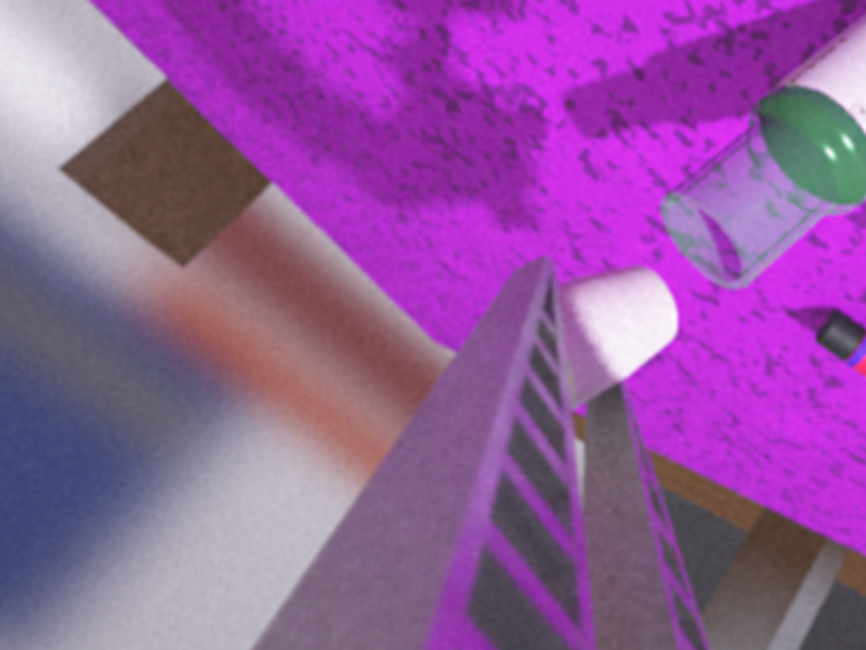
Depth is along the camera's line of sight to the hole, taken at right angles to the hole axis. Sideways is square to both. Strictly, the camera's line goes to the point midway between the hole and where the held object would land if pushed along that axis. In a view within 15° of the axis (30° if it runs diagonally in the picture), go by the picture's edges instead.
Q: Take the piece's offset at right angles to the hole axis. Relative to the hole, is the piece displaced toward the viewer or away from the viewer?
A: Toward the viewer
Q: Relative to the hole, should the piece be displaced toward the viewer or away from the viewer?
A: Away from the viewer
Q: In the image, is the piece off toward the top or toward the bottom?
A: Bottom
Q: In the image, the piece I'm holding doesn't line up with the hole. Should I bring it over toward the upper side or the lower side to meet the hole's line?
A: upper
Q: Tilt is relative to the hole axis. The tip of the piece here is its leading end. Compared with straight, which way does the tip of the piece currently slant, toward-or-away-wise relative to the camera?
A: Away from the camera
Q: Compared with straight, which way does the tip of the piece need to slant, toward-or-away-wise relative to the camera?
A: Toward the camera
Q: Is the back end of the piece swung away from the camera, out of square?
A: No
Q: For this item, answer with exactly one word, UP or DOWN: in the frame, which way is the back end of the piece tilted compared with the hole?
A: UP
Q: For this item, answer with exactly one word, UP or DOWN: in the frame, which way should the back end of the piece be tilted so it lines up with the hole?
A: DOWN
